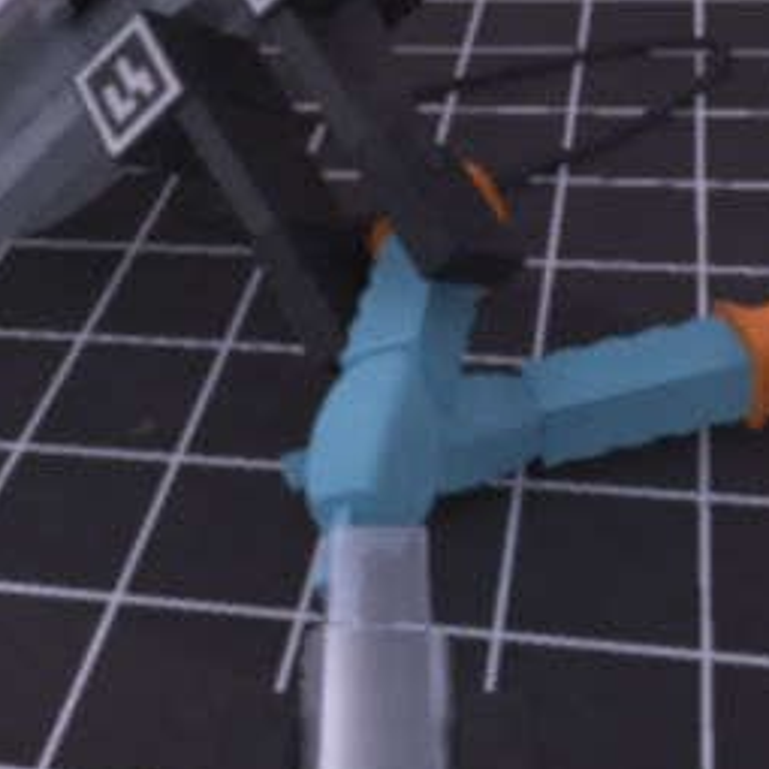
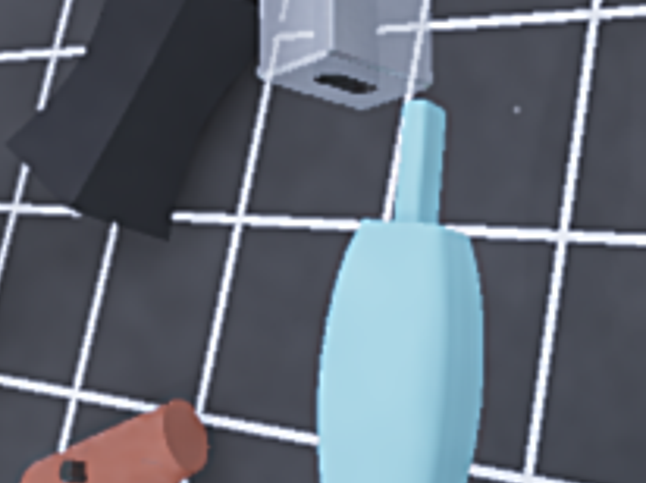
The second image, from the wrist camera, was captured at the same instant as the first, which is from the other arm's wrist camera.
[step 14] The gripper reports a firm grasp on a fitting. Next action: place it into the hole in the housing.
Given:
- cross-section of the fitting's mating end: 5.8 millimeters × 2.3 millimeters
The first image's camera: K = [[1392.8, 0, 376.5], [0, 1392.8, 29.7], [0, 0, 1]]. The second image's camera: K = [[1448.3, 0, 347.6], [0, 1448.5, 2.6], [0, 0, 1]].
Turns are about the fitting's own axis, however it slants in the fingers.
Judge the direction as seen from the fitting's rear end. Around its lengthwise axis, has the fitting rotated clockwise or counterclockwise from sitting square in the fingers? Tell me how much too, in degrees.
Counterclockwise, 21.8°
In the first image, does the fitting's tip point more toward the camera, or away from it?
Toward
